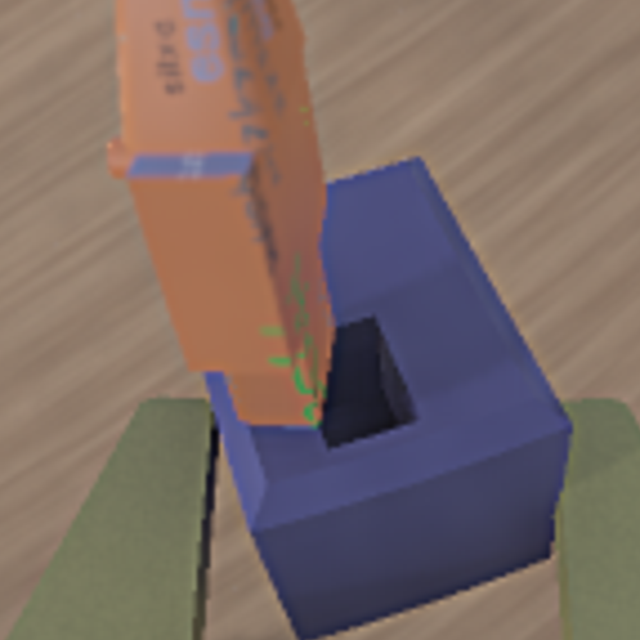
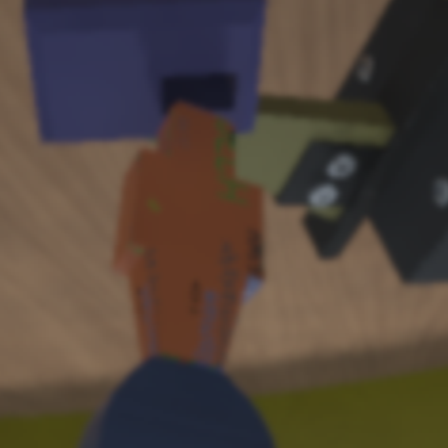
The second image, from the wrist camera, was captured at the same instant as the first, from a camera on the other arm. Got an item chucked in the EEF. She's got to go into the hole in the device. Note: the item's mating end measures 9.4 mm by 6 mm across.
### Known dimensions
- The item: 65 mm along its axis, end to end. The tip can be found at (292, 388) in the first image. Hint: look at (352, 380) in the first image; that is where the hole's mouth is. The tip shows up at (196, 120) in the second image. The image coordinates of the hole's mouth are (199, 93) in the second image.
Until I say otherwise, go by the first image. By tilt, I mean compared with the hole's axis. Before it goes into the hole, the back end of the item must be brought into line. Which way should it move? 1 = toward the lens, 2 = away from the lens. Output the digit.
1
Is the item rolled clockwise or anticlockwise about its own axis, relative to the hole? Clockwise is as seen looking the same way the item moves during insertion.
clockwise
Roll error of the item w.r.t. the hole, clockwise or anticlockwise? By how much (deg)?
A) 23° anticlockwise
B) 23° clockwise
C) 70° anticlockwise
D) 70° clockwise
B
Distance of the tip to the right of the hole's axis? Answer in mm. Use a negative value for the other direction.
-4.6
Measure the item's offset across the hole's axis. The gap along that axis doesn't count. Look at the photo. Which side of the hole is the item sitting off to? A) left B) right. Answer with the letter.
A
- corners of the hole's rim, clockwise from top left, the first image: (287, 341), (374, 315), (421, 420), (327, 450)
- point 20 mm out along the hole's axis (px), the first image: (324, 206)
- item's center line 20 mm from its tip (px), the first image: (242, 185)
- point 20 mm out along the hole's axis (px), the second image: (216, 202)
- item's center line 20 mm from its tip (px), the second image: (190, 229)
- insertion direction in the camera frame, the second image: [-0.10, -0.65, 0.75]
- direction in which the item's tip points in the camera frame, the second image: [0.04, -0.65, 0.76]
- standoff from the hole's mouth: 0.8 mm
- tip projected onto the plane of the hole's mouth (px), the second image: (196, 116)
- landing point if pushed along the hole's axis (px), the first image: (293, 393)
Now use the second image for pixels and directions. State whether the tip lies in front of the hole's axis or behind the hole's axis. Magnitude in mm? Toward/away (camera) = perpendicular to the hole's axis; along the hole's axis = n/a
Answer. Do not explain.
4.5 mm behind
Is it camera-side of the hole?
No.
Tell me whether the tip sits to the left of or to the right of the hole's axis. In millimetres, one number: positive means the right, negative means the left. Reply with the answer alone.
-1.0
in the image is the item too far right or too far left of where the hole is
too far left
